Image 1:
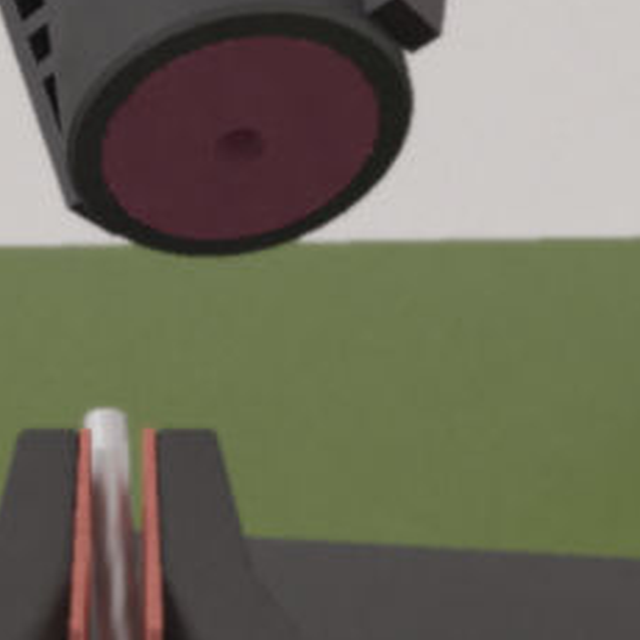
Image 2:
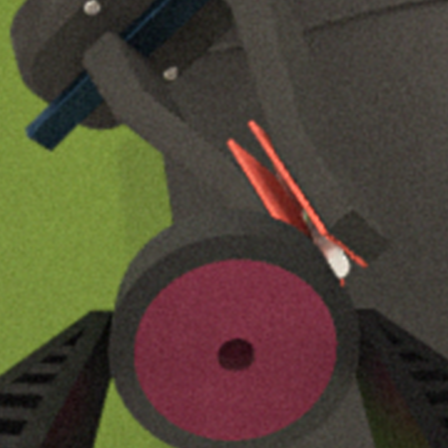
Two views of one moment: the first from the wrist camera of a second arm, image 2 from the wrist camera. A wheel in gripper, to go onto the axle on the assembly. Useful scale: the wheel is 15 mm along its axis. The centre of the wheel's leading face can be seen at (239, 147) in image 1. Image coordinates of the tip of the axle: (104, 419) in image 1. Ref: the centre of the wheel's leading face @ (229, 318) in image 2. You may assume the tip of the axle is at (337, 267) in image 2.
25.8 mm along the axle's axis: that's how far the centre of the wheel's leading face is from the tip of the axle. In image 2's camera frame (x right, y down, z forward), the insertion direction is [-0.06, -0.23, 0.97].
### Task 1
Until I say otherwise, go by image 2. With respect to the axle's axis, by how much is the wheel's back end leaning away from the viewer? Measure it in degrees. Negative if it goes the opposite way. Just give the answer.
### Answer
2
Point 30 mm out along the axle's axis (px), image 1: (89, 210)
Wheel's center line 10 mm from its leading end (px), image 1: (228, 82)
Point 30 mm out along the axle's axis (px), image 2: (363, 322)
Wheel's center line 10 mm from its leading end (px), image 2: (234, 342)
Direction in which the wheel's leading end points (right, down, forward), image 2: [-0.12, -0.26, 0.96]
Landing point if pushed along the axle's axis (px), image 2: (227, 270)
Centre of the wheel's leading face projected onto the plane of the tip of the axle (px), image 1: (261, 340)

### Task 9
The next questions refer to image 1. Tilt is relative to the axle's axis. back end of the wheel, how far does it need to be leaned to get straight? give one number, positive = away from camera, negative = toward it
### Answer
-4°

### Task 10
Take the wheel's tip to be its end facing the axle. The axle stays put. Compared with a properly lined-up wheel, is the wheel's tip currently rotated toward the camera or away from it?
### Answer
The tip is rotated 4° toward the camera.
